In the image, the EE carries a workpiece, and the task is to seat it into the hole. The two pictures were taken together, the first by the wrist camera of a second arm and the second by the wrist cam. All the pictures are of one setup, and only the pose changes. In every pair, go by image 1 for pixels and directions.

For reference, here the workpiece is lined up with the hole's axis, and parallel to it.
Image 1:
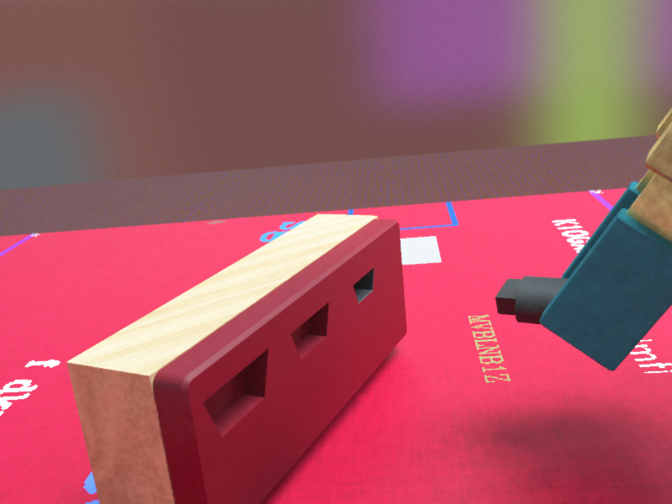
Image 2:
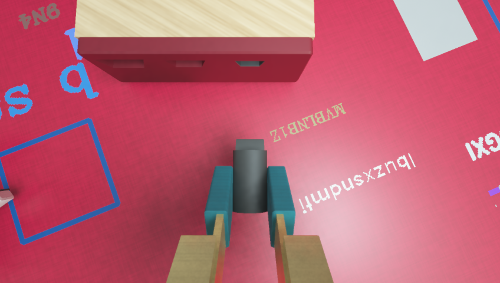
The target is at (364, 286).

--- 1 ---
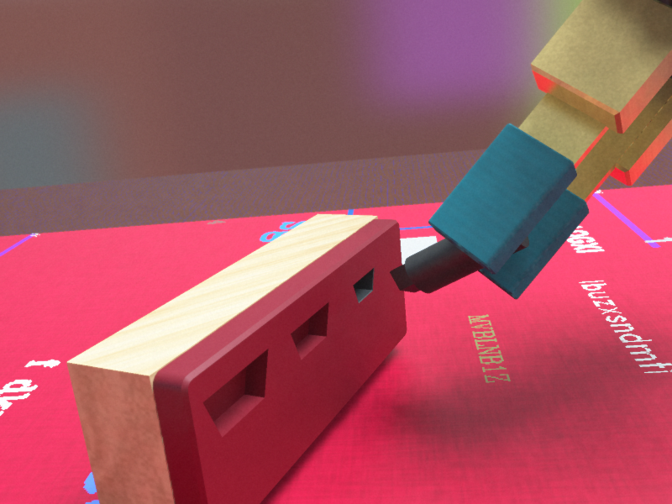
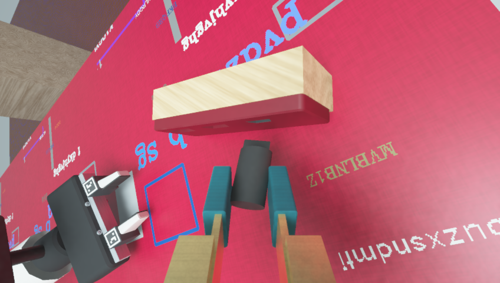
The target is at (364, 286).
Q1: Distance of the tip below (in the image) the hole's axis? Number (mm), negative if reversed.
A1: -2
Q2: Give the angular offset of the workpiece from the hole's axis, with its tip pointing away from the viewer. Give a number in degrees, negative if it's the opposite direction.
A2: +4
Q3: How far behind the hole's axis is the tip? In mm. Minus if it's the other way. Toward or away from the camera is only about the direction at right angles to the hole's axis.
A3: -1
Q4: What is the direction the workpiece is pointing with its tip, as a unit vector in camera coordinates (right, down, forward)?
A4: [-0.79, 0.43, 0.43]
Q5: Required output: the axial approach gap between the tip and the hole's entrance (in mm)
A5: 14 mm

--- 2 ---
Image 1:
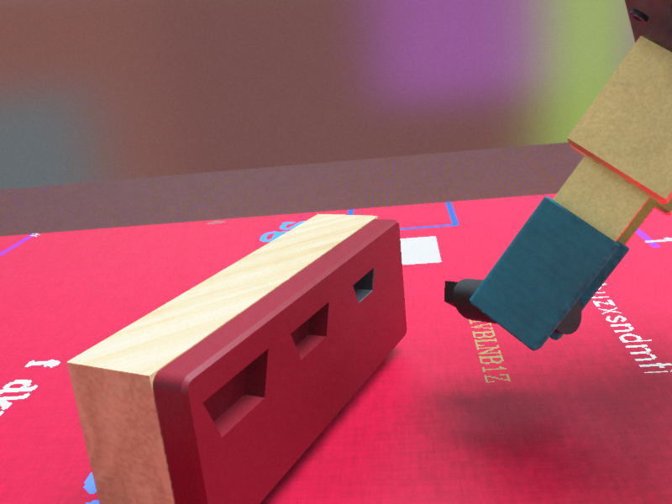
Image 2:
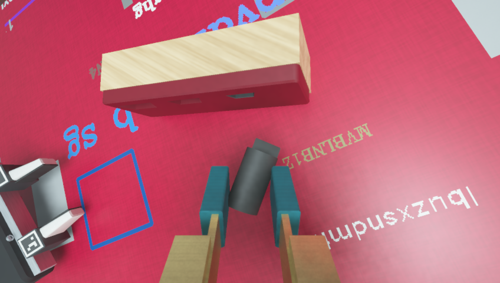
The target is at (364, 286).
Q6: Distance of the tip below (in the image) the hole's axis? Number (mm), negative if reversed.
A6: +1
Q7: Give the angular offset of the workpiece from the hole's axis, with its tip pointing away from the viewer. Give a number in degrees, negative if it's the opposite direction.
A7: +21
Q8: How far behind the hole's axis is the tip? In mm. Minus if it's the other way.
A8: +14
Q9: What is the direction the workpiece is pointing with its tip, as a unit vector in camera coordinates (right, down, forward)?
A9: [-0.67, -0.05, 0.74]
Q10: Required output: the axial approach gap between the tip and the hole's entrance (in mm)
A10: 27 mm

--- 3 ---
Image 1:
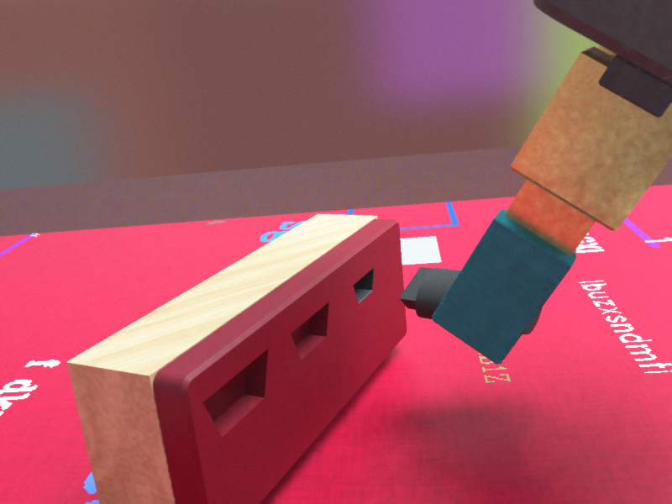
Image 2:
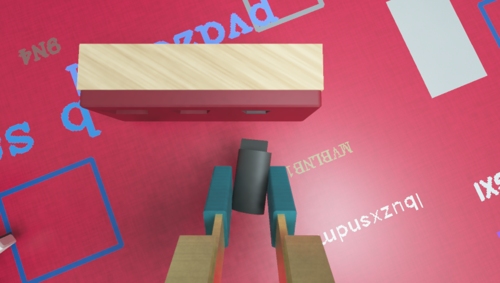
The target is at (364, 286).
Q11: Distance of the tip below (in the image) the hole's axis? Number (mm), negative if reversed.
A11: 0
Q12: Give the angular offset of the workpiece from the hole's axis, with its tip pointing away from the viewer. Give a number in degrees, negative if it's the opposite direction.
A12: +7
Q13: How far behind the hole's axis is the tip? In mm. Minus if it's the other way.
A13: 0
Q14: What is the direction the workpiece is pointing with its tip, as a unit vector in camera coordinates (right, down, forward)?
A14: [-0.83, -0.09, 0.55]
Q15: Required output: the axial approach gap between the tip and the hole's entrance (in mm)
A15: 16 mm

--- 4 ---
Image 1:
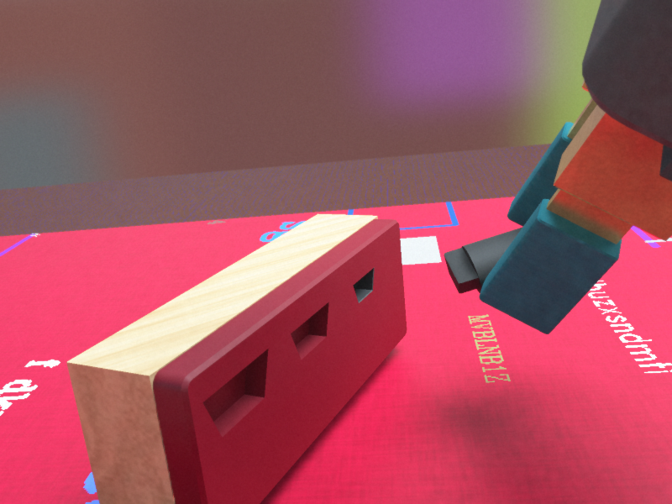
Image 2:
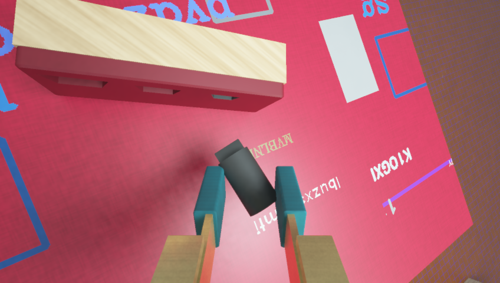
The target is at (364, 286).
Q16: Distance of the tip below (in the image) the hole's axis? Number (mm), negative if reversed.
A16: -5
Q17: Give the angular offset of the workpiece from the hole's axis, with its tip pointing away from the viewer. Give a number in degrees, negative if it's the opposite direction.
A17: -25
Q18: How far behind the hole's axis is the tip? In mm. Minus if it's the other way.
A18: -2
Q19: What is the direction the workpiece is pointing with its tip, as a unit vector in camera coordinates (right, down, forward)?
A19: [-0.95, 0.30, 0.01]
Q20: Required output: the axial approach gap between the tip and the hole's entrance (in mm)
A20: 30 mm

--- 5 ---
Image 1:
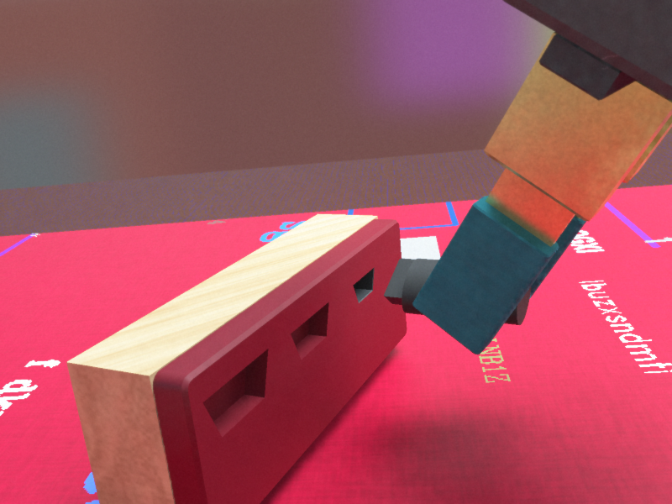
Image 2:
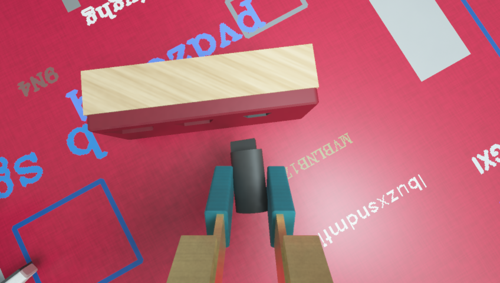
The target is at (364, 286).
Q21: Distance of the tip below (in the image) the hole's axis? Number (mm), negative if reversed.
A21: -2
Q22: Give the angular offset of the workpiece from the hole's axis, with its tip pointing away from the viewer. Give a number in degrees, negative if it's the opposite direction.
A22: +1
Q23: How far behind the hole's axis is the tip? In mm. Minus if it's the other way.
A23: -11
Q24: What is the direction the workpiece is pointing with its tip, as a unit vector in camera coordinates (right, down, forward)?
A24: [-0.89, -0.06, 0.46]
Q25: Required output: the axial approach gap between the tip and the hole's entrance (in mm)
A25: 14 mm
